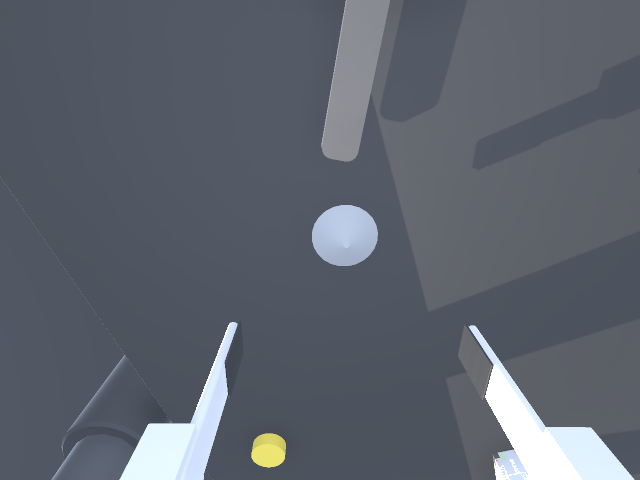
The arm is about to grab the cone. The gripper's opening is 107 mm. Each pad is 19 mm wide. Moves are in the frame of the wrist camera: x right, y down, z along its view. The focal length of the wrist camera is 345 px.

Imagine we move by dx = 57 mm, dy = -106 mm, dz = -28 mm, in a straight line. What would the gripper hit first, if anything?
Nothing
